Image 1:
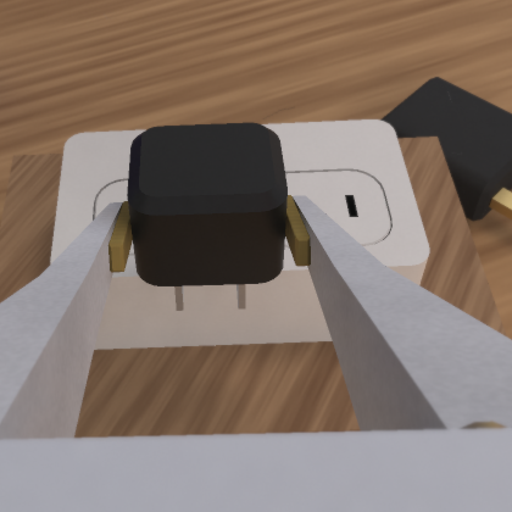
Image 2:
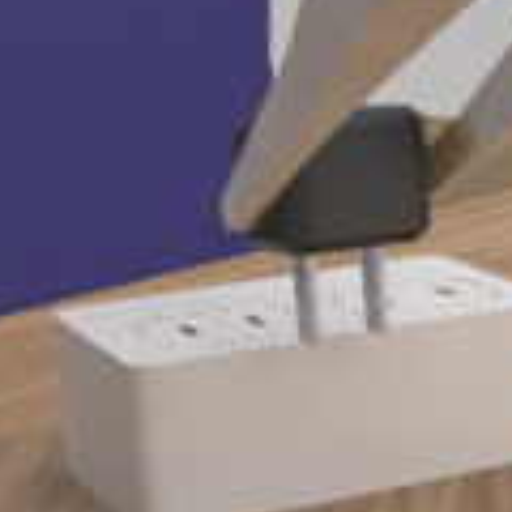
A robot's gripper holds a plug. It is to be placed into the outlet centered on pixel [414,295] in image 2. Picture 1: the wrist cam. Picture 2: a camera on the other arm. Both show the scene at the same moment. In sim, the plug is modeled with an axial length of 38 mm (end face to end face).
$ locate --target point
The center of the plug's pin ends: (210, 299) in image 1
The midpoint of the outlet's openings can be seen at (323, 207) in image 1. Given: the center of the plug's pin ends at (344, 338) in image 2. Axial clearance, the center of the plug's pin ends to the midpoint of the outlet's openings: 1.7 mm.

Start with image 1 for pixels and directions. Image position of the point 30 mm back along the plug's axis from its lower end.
(206, 192)

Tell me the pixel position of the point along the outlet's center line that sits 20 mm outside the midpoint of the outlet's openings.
(332, 145)

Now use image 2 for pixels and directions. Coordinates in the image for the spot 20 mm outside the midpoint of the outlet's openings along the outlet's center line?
(411, 190)

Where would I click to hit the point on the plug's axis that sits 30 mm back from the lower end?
(331, 159)

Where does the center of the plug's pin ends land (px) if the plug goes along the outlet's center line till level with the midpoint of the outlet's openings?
(345, 347)

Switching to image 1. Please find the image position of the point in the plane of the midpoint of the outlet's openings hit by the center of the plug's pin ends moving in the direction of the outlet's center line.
(210, 303)

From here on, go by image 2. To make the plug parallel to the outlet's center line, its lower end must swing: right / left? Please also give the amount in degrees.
left, 3 degrees

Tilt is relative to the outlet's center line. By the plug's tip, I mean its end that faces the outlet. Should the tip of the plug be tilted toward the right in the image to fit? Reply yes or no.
no

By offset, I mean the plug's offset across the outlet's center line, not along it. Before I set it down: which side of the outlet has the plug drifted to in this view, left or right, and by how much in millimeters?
Left, 12.5 millimeters

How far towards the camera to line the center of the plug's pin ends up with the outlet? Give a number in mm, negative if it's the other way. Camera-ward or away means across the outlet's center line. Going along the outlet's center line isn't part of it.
-35.2

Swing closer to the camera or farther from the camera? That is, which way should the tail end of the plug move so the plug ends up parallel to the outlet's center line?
closer

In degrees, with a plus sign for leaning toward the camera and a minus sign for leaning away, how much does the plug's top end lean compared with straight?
-5°
